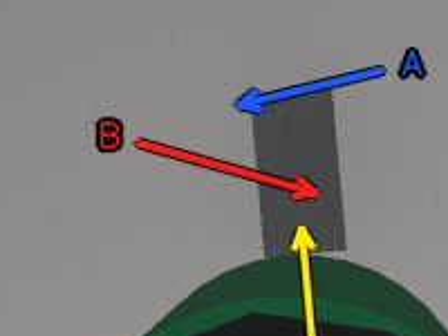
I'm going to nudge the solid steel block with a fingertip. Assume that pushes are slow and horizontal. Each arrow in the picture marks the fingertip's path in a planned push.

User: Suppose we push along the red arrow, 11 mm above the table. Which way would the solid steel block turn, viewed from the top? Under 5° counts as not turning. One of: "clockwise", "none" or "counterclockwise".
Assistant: counterclockwise

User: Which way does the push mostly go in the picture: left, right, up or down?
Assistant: right

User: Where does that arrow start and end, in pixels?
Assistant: From (138, 143) to (314, 192)
